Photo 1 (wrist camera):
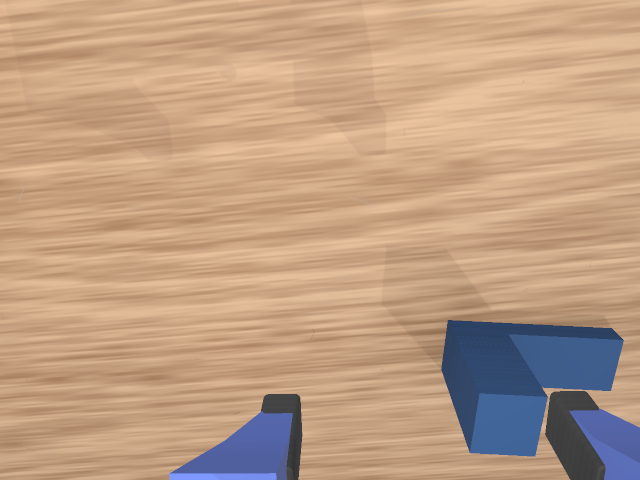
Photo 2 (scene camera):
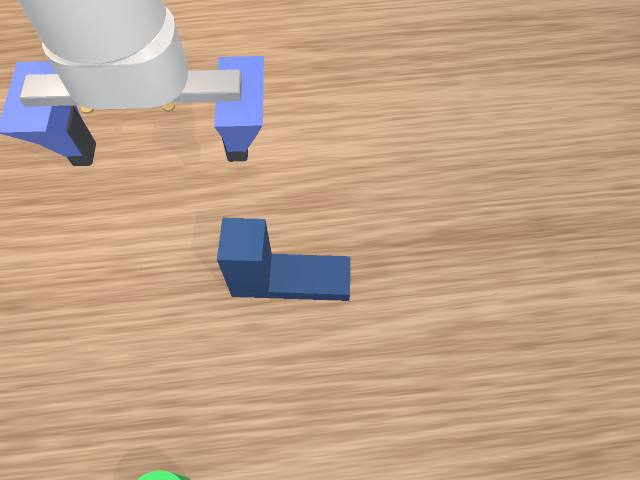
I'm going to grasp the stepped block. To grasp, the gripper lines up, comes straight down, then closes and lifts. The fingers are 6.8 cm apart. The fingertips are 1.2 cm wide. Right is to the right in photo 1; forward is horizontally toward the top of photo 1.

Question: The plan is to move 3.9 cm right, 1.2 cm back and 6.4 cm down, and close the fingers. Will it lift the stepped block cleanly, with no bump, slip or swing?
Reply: Yes

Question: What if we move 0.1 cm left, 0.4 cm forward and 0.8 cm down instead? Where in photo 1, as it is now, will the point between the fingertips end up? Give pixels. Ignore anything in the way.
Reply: [414, 385]

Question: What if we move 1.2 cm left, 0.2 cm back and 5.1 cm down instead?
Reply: [370, 333]

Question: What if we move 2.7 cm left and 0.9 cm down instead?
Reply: [326, 395]

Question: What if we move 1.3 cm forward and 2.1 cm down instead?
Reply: [414, 337]

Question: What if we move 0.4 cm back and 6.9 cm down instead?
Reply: [395, 314]

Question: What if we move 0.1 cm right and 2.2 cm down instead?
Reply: [415, 371]

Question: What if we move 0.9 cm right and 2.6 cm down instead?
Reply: [438, 364]

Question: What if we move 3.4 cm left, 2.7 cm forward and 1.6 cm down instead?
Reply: [303, 300]
